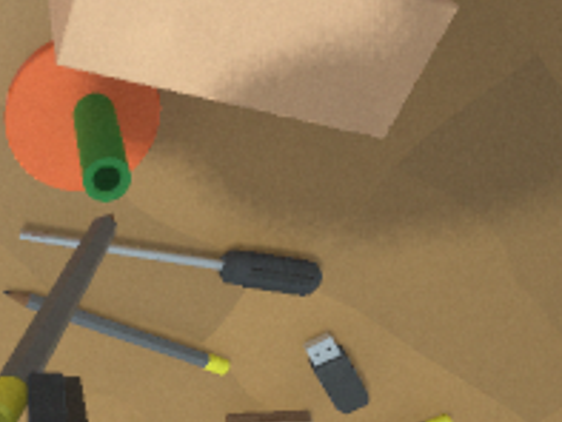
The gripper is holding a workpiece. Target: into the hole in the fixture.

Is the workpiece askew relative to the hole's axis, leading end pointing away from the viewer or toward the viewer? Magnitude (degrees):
away, 14°

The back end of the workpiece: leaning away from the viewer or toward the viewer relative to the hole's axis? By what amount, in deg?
toward, 14°

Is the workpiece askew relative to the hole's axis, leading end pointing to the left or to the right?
right

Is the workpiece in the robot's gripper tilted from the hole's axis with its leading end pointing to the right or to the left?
right

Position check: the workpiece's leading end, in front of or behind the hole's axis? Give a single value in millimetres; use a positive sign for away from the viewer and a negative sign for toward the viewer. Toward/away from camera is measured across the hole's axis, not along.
-1

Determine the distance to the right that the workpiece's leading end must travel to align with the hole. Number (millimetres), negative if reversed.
1
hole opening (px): (107, 180)
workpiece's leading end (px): (111, 214)
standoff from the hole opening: 22 mm
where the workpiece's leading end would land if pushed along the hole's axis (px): (104, 177)
